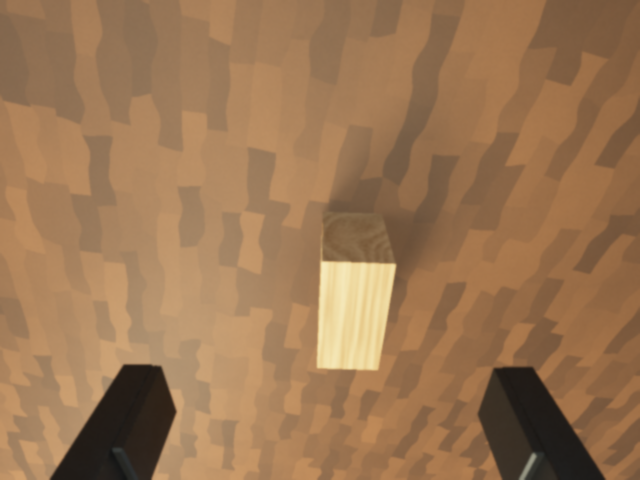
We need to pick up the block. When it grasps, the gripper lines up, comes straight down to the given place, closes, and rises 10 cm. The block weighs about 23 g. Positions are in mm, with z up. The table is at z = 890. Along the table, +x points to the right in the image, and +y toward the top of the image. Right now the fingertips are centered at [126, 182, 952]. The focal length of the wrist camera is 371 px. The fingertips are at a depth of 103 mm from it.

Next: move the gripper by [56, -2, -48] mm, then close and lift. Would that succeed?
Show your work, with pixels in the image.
Open fingertips: [358, 288] and [584, 288]
Their height above the table: 14 mm
Way in: a finger hits the block at [360, 344].
Answer: No.
